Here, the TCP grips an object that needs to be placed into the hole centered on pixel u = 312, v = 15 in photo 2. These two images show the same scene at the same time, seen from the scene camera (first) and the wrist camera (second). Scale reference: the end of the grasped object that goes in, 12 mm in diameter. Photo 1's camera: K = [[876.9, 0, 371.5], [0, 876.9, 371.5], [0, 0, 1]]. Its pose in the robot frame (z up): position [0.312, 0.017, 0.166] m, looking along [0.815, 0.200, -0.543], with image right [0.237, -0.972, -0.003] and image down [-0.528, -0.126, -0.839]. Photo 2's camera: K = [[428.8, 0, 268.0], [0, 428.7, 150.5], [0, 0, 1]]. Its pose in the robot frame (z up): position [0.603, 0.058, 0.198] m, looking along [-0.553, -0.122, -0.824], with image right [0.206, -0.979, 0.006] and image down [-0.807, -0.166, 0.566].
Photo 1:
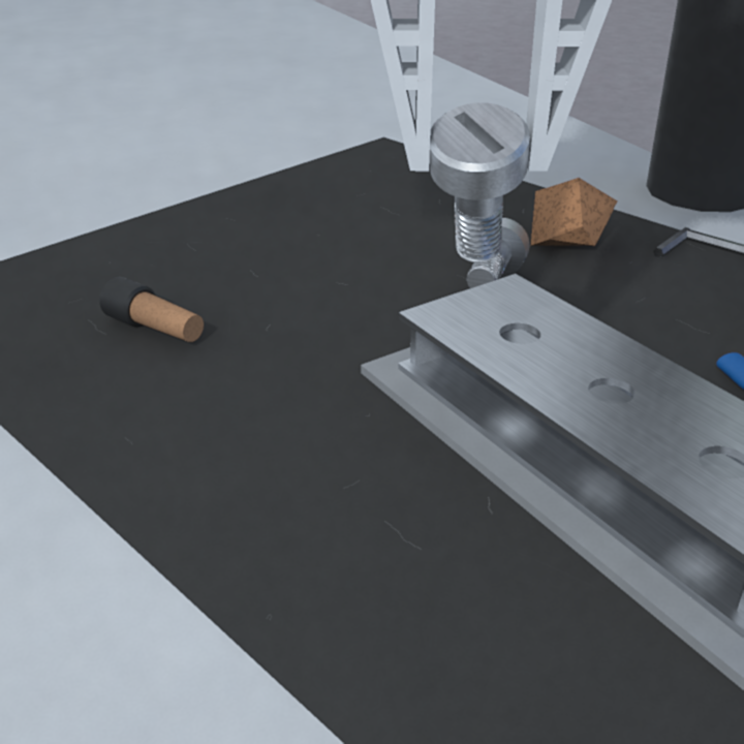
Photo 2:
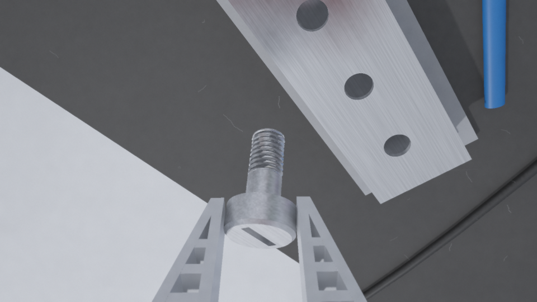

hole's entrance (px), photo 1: (520,333)
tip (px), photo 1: (478,246)
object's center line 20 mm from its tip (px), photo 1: (478,190)
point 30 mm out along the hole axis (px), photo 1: (529,246)
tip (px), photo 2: (268,137)
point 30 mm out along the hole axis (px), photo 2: (320,42)
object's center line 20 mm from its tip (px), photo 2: (264,186)
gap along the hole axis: 43 mm
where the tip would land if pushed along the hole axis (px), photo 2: (268,84)
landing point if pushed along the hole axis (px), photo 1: (469,385)

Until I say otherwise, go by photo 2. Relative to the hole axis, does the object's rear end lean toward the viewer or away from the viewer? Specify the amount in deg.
22 degrees away

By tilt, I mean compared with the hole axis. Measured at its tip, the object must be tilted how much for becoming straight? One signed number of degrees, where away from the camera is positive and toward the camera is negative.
+22°

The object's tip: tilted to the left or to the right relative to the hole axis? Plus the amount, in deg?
8 degrees right

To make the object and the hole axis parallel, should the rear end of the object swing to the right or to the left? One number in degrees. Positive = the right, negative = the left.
8

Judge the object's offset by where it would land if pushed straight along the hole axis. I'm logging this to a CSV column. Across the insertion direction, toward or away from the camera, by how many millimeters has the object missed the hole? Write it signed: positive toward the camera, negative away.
-27

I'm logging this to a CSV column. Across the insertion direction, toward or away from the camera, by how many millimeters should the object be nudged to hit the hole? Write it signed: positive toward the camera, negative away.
27

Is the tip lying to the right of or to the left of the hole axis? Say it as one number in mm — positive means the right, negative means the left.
-22

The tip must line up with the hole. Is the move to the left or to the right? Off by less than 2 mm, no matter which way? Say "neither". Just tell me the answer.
right
